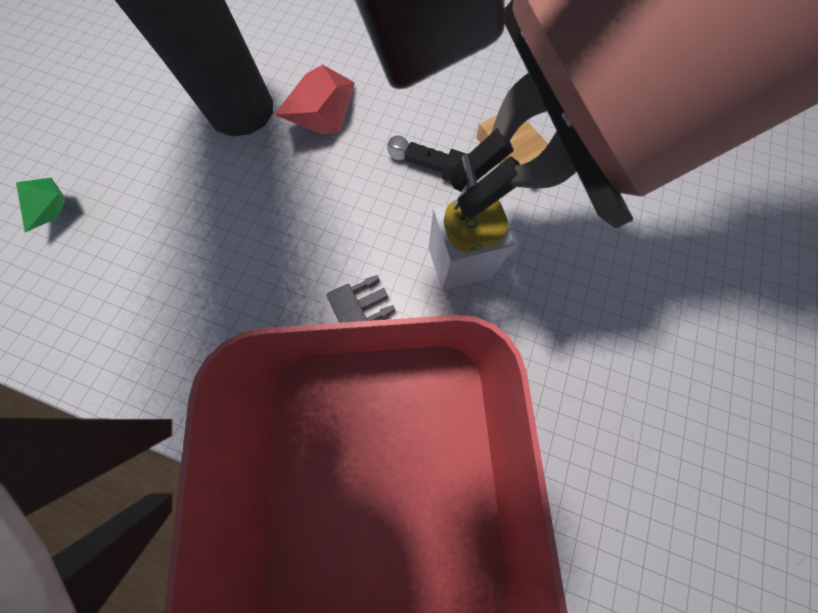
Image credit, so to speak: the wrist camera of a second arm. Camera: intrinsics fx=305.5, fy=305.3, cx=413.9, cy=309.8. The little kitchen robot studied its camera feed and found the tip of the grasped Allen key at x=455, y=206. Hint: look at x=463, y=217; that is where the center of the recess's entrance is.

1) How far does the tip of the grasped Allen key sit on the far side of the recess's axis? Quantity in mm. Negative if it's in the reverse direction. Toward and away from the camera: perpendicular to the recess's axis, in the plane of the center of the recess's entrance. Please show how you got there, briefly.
Tip at x=455, y=206, recess at x=463, y=217
Gap along the axis ≈ 5.3 mm
Pushed straight in, it lands at x=454, y=212
Its miss has a component of 2.7 px further from the camera
Scale that way ≈ 1.59 px/mm
Offset = 2.7 / 1.59 = 1.7 mm
Final answer: 1.7
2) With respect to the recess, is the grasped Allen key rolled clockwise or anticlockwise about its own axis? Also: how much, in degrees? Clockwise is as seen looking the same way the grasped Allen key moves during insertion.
Unclear from this view: somewhere between 24° clockwise and 16° anticlockwise. I'd look again from closer, or from another side.
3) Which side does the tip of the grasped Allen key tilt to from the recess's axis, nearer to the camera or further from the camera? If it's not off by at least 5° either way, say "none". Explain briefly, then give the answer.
Tip at x=455, y=206
30 mm back along its center line: x=470, y=185
If it were straight, that would be at x=465, y=166
The difference has a component of 15.2 px nearer to the camera
At about 1.92 px/mm, that's 15.2 / 1.92 = 7.9 mm
Its back end leans asin(7.9 / 30) = 15° that way, so its tip points further from the camera
Final answer: further
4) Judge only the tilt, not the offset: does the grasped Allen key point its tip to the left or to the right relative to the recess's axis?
left
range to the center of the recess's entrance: 17.8 cm
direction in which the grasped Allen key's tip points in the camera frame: [-0.08, -0.03, 1.00]
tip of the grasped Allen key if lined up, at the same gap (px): x=464, y=211
